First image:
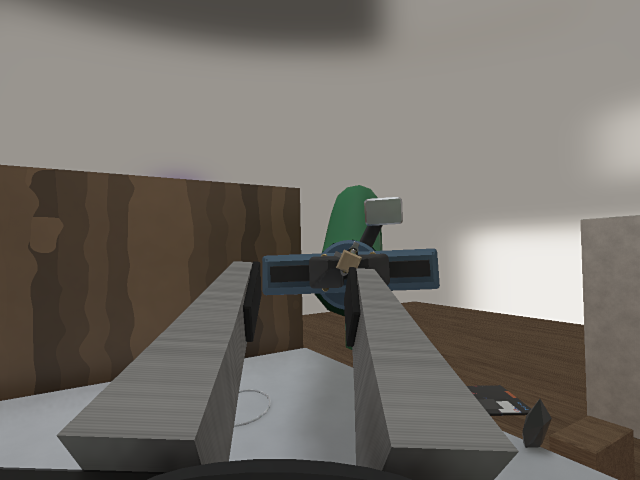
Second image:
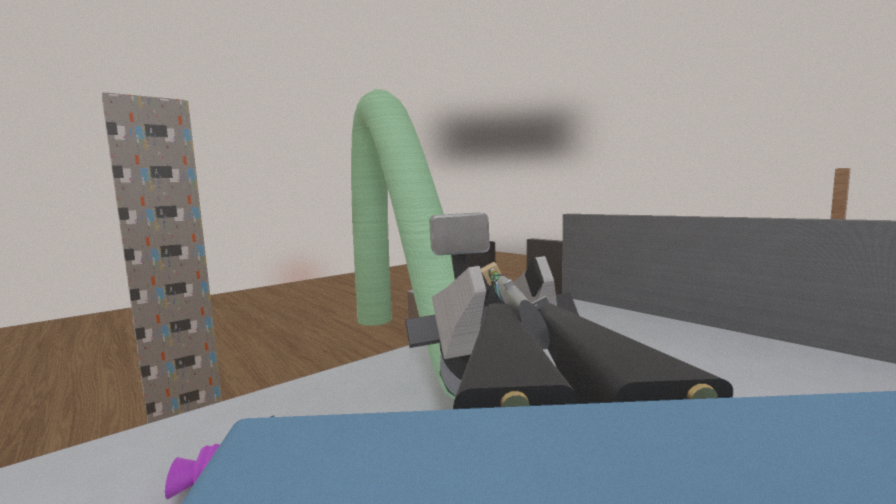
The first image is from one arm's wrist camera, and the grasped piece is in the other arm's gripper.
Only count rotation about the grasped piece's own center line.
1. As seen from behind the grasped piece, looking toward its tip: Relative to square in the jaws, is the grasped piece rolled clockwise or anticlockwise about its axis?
anticlockwise
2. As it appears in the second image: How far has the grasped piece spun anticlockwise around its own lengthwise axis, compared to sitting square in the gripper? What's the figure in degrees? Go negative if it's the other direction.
26
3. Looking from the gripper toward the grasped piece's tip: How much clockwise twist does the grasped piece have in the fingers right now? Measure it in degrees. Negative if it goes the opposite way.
-26
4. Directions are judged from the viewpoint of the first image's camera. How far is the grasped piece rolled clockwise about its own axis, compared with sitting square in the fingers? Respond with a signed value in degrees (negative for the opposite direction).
26
